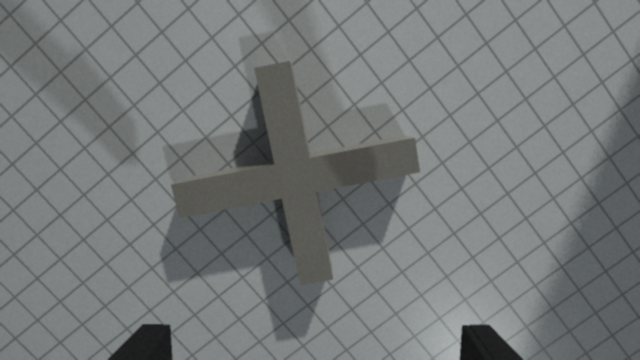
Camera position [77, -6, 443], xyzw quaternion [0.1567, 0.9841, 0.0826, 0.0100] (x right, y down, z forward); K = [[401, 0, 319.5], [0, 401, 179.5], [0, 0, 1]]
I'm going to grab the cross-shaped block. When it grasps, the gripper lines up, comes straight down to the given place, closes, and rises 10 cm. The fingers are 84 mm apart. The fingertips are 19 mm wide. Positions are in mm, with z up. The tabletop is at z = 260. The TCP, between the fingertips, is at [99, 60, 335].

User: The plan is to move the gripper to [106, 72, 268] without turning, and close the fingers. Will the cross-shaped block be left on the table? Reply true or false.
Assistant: true

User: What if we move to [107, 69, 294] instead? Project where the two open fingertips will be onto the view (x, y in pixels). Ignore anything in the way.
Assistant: [197, 315] and [408, 316]

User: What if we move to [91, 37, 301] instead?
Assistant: [201, 236] and [430, 237]

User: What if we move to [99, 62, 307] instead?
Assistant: [201, 310] and [433, 310]

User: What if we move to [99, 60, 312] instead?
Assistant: [196, 314] and [436, 314]

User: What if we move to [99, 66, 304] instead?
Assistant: [207, 315] and [433, 315]
